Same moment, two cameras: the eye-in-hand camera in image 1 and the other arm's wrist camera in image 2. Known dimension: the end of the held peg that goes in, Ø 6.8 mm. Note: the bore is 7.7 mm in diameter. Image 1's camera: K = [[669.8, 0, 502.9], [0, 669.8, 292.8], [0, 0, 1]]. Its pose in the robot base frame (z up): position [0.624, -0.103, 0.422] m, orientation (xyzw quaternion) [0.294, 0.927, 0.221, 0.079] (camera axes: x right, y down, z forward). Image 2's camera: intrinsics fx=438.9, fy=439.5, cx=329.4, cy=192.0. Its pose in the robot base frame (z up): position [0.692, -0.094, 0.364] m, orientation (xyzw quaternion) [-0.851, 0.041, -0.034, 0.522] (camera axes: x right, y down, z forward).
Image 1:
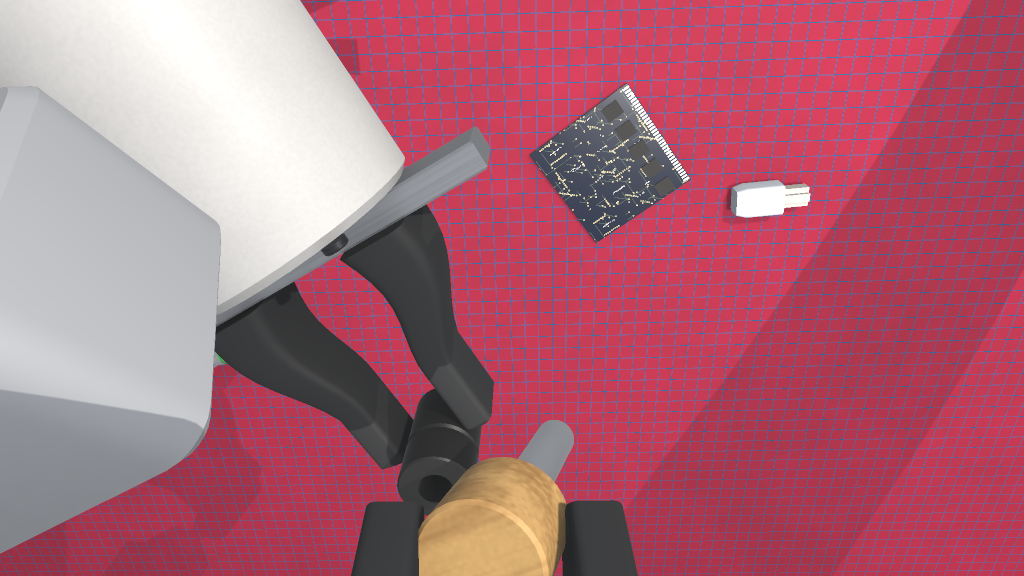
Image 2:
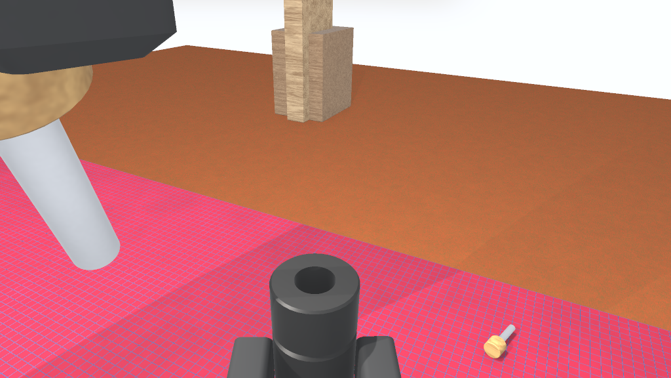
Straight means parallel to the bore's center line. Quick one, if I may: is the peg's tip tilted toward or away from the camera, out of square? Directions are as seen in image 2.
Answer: Away
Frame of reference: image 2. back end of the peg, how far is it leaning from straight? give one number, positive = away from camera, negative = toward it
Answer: -22°
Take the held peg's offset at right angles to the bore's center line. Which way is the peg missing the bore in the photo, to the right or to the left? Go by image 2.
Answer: It's missing it to the left.
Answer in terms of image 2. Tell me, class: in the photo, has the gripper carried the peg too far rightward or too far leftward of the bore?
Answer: It has carried it too far leftward.
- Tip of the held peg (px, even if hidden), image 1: (556, 436)
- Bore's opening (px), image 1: (435, 488)
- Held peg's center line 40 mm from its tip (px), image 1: (490, 547)
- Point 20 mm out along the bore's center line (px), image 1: (421, 563)
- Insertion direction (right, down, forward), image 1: [0.04, -0.43, 0.90]
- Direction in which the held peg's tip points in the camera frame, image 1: [0.28, -0.14, 0.95]
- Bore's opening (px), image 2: (314, 279)
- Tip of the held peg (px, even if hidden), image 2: (97, 253)
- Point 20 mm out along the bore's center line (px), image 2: (315, 183)
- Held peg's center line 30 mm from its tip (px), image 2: (6, 95)
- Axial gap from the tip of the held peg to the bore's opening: 12 mm
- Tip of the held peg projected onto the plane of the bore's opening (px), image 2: (114, 309)
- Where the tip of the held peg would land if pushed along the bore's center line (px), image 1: (554, 399)
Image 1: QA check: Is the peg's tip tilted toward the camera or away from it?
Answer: The tip is tilted 15° away from the camera.
